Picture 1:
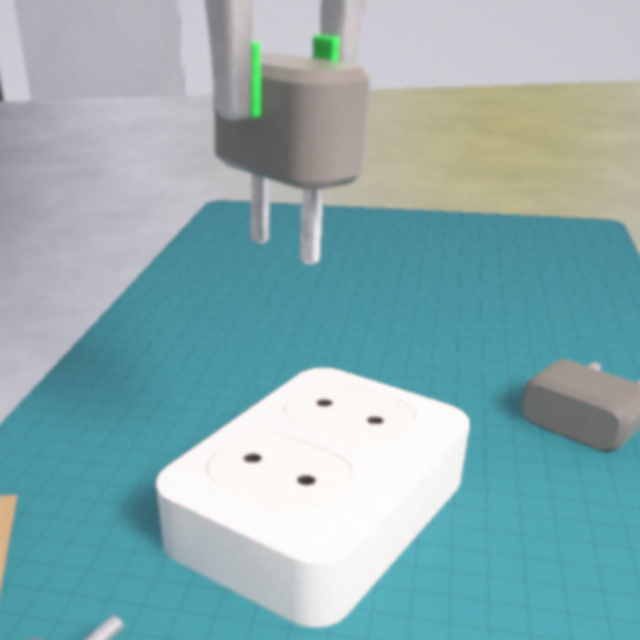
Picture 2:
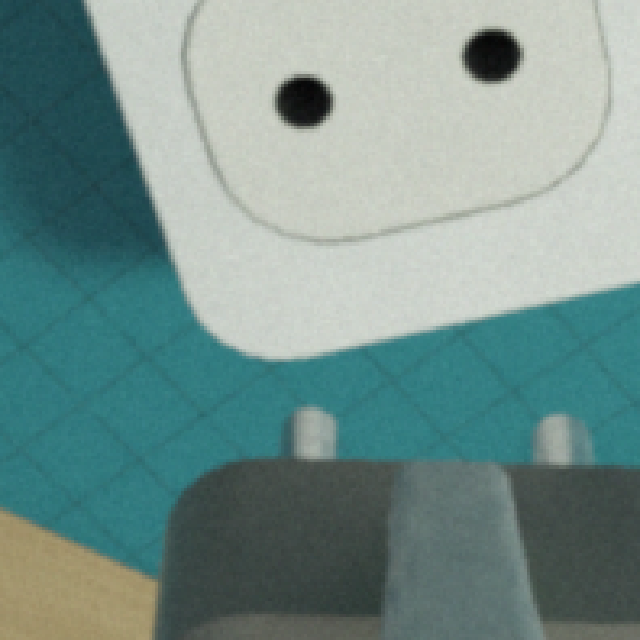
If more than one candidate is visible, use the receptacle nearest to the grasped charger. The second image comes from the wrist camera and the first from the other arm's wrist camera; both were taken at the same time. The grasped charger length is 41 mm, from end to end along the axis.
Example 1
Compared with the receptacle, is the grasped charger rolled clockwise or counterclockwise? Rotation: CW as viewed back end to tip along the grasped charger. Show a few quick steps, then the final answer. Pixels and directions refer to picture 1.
Across its tip, its midline runs from [277, 252] to [290, 248]
Matched to the receptacle, that would run from [278, 252] to [288, 248]
So it's rolled about 16° clockwise
Answer: Clockwise

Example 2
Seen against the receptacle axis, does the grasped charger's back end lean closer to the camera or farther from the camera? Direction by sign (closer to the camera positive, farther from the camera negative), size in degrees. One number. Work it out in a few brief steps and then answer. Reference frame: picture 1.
Tip at [283, 250]
30 mm back along its center line: [287, 115]
If it were straight, that would be at [284, 116]
The difference has a component of 0.9 px farther from the camera
At about 0.94 px/mm, that's 0.9 / 0.94 = 1.0 mm
Its back end leans asin(1.0 / 30) = 2° that way, so its tip points closer to the camera
Answer: -2

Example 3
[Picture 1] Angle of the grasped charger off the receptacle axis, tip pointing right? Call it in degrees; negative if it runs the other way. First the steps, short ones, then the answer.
Tip at [283, 250]
30 mm back along its center line: [287, 115]
If it were straight, that would be at [284, 116]
The difference has a component of 3.3 px right
At about 4.58 px/mm, that's 3.3 / 4.58 = 0.7 mm
Its back end leans asin(0.7 / 30) = 1° that way, so its tip points left
Answer: -1

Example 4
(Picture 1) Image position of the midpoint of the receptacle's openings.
[278, 468]

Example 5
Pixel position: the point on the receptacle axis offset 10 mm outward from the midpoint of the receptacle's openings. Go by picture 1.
[278, 439]

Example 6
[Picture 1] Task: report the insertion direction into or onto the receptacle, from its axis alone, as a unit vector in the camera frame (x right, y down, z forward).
[0.02, 0.82, 0.57]

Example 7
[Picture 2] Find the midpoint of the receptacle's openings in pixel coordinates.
[397, 79]

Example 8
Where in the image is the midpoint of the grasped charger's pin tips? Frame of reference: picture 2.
[434, 433]

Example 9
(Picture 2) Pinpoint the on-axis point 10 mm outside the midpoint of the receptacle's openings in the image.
[399, 123]

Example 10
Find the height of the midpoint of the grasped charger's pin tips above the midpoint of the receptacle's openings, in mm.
64.8

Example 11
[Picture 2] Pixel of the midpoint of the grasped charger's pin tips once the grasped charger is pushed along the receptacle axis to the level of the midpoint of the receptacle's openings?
[413, 74]

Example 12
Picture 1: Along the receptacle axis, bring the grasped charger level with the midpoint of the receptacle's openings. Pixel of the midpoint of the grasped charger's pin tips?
[283, 470]

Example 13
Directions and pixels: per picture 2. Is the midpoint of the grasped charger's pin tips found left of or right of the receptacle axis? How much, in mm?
1.6 mm right

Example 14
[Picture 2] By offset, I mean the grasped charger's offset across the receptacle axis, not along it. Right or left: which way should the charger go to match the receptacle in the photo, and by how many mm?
Left, 1.6 mm
